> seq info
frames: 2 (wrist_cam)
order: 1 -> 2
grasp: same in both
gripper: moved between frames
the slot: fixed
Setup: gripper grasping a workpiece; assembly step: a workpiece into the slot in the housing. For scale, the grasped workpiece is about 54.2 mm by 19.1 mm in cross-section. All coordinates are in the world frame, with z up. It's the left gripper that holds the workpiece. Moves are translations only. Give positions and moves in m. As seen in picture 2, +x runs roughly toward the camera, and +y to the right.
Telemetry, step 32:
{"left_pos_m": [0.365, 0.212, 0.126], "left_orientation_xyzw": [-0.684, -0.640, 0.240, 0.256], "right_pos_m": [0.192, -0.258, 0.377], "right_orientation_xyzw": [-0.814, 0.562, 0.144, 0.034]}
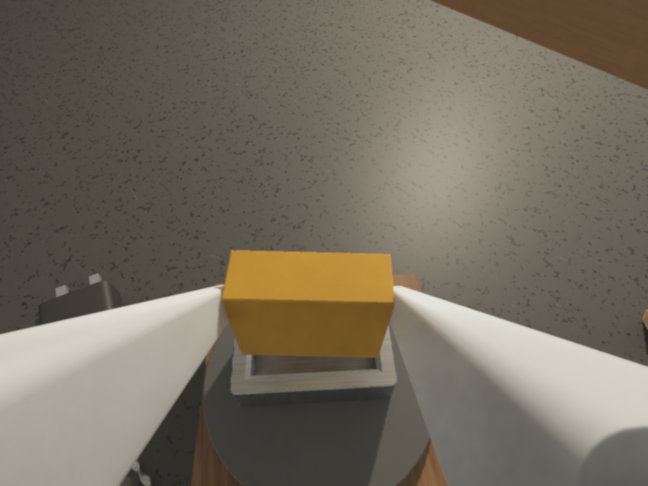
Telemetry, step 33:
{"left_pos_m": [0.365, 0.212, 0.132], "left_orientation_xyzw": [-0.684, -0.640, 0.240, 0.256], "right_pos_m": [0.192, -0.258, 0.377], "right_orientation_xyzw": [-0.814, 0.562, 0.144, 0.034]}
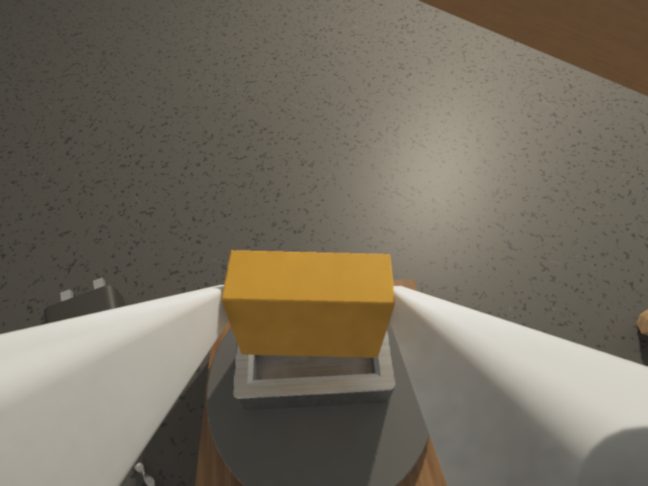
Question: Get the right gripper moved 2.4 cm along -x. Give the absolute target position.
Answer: [0.168, -0.258, 0.377]
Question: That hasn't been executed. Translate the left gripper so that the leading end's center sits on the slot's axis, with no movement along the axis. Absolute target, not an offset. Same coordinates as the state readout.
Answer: [0.365, 0.212, 0.132]
